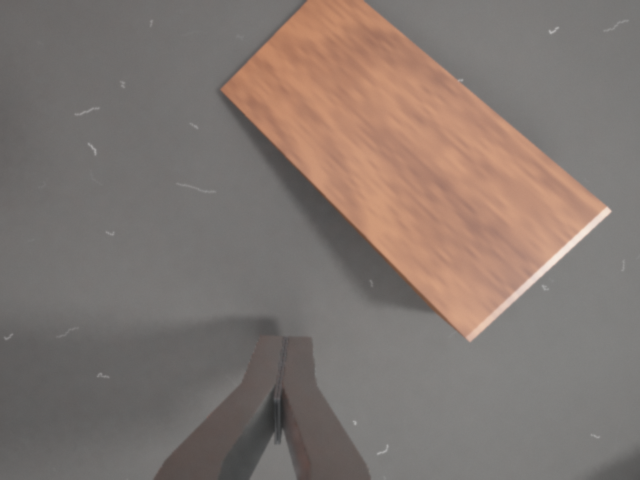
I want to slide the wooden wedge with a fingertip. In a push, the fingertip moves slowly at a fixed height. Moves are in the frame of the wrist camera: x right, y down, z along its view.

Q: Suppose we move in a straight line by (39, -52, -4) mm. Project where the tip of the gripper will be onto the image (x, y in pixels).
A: (397, 213)

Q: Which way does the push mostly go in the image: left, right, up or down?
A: up

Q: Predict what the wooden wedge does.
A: It slides along with almost no turn.
